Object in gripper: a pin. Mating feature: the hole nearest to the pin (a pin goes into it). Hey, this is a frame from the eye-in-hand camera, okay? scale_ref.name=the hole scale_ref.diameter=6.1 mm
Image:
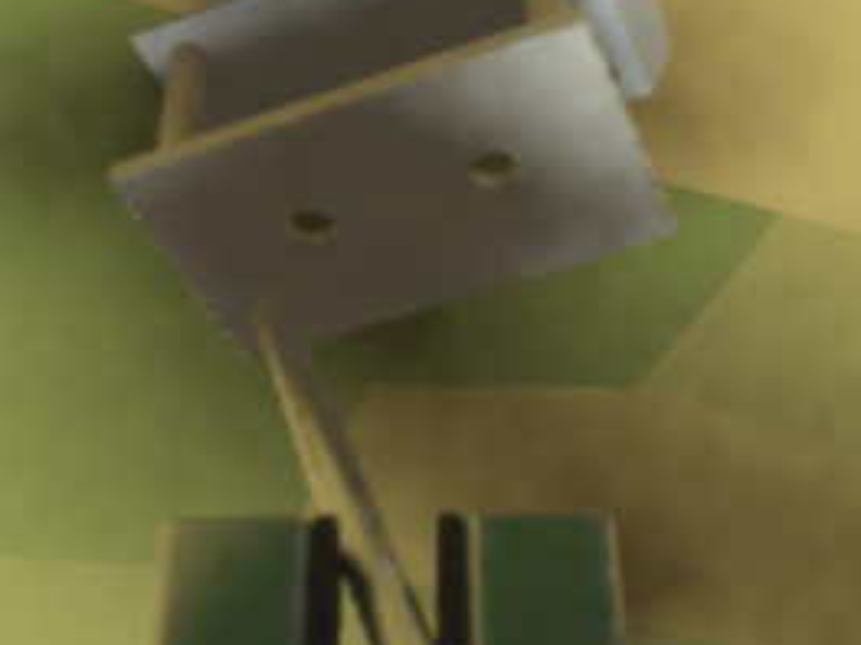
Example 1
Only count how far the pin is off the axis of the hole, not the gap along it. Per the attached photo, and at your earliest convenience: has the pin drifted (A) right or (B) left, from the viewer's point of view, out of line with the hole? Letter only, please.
B
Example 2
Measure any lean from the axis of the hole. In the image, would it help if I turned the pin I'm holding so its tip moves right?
Yes
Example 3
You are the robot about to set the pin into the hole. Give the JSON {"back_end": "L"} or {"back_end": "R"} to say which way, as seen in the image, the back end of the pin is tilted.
{"back_end": "R"}
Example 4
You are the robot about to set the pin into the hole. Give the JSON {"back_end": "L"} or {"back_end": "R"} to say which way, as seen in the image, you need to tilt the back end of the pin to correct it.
{"back_end": "L"}
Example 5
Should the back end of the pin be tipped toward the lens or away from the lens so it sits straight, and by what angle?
Away from the lens, 24°
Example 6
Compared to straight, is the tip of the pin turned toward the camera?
No
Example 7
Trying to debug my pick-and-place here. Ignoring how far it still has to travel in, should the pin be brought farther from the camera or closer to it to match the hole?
Farther
